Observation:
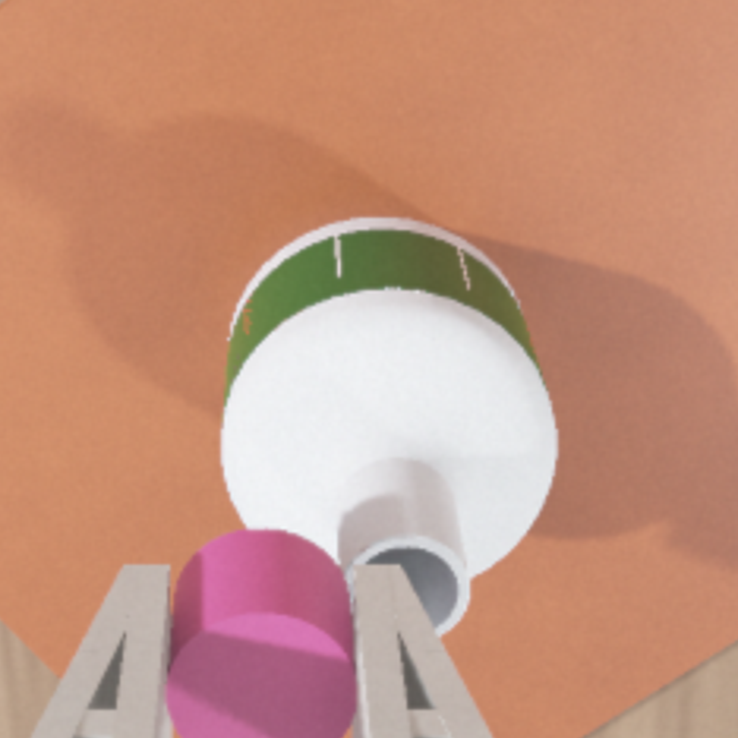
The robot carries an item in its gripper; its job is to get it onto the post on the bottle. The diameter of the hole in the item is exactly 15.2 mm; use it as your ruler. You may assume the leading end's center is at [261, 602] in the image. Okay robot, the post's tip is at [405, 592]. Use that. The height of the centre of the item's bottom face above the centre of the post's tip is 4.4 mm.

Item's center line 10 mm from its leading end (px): [261, 665]
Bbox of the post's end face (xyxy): [340, 536, 470, 646]
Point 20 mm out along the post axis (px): [420, 723]
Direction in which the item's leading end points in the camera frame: [0.00, -0.30, 0.95]
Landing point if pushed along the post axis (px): [262, 576]
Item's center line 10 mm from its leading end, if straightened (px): [260, 666]

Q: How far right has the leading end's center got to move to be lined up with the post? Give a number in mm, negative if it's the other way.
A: 15.1

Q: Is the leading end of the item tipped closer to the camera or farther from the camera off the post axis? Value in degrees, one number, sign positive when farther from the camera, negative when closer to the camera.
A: 1

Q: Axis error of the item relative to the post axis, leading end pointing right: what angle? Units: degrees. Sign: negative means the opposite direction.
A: -1

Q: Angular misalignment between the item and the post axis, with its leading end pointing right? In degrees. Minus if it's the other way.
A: -1

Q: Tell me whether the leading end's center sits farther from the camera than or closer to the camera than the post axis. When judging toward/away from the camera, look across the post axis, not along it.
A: Closer

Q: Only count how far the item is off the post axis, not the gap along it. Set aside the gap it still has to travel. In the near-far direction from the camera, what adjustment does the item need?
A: Move it farther from the camera.
